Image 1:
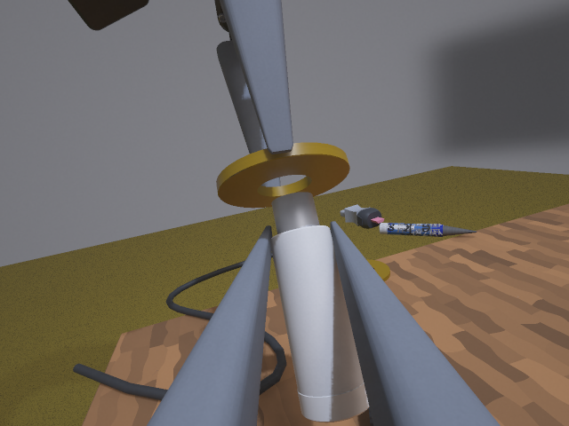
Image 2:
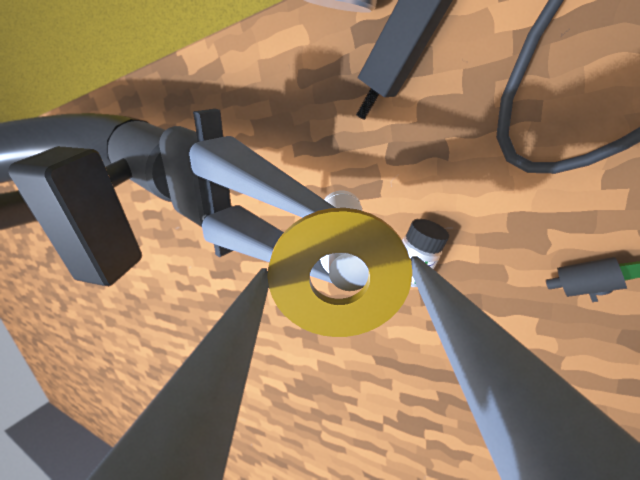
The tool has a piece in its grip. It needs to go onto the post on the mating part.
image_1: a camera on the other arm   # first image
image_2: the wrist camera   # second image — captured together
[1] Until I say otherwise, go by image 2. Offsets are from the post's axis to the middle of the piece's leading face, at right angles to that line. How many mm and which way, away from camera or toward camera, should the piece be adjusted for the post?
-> 3 mm away from the camera.
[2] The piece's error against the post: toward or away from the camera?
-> Toward
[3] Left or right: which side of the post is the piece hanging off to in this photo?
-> left
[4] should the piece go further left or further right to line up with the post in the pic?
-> further right
